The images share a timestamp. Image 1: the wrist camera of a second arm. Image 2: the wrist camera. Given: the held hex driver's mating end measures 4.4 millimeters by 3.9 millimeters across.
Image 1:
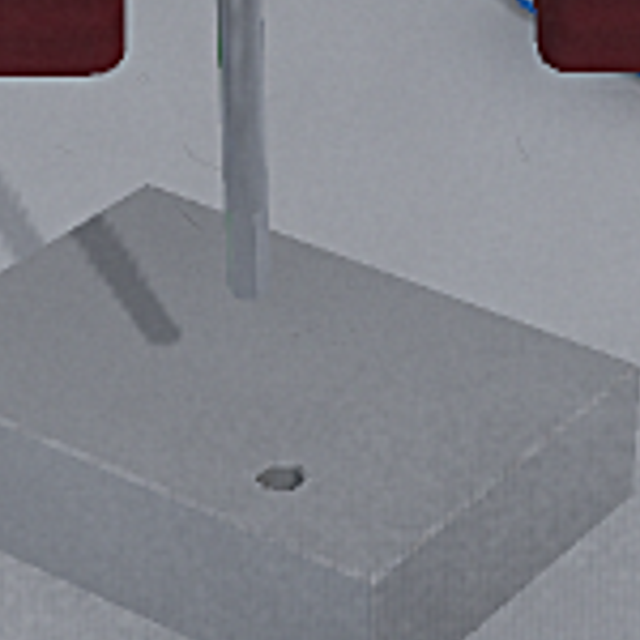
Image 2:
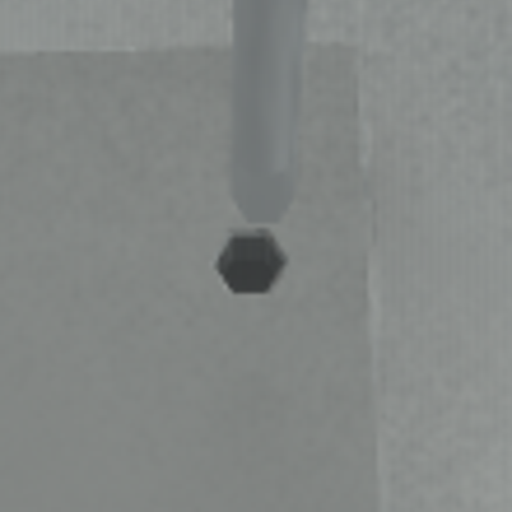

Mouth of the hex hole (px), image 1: (280, 475)
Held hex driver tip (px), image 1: (249, 291)
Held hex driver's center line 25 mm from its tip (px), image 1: (241, 65)
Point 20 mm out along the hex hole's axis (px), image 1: (281, 309)
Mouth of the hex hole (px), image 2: (249, 262)
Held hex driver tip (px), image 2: (263, 197)
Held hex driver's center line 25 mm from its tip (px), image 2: (267, 54)
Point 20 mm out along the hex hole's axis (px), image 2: (250, 157)
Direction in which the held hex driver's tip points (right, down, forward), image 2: [0.00, 0.49, 0.87]
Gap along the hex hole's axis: 21 mm
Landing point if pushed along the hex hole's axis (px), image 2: (260, 305)
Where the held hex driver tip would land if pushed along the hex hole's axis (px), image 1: (249, 467)
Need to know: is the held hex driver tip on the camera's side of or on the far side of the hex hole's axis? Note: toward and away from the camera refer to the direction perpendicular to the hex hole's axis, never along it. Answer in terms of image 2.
Camera's side
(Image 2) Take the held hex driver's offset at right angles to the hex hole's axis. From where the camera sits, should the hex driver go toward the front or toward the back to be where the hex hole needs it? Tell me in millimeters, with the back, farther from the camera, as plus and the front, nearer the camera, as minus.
+3 mm
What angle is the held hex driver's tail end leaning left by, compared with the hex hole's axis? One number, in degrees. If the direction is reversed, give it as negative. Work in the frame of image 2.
0
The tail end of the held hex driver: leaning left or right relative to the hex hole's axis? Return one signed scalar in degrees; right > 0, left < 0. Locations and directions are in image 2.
0
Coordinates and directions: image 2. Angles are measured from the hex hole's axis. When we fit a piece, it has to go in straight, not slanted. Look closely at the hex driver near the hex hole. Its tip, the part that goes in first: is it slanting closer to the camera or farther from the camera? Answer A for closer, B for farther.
B
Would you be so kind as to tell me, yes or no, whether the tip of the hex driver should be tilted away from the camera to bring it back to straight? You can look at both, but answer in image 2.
No
